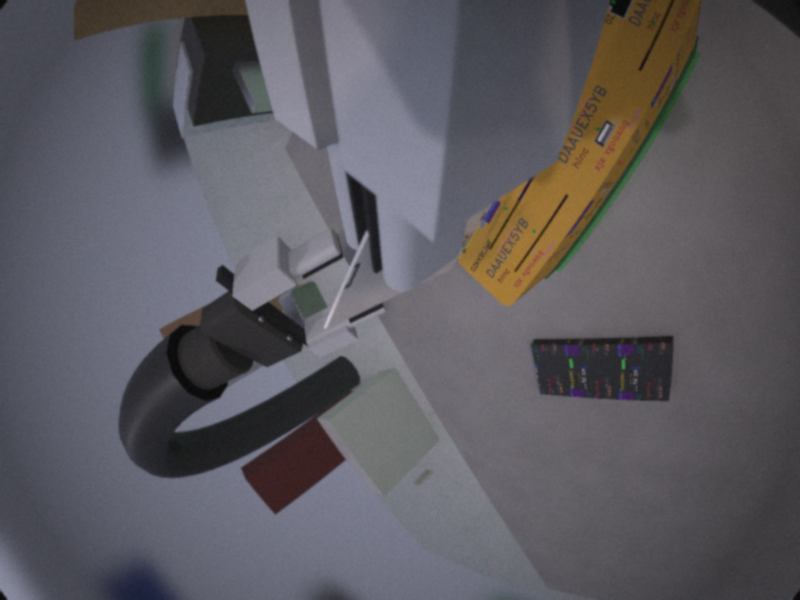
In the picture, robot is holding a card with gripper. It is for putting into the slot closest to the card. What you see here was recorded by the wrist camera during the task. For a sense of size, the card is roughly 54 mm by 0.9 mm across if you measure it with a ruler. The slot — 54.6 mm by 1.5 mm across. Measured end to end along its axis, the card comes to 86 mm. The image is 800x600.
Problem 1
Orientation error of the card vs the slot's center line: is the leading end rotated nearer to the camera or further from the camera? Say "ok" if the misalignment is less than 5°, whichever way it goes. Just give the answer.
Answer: further

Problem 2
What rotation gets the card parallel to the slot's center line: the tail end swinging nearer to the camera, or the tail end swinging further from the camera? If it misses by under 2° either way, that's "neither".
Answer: further

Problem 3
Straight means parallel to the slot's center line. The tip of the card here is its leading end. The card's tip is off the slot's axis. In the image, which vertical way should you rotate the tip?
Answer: Up

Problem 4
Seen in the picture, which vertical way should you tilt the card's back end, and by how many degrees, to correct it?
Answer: Down, 3.0°

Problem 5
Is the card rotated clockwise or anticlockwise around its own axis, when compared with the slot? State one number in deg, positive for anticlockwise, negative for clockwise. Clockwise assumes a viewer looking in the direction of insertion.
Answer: +1.5
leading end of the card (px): (479, 222)
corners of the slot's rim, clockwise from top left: (533, 171), (536, 173), (491, 249), (489, 247)
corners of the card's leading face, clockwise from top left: (508, 175), (509, 176), (452, 267), (450, 266)
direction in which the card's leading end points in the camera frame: [0.51, -0.26, 0.82]
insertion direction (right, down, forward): [0.72, -0.36, 0.60]
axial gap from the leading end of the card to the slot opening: 33.7 mm
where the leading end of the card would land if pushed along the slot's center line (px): (511, 212)
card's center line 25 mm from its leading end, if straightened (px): (446, 233)
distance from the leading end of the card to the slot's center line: 0.2 mm
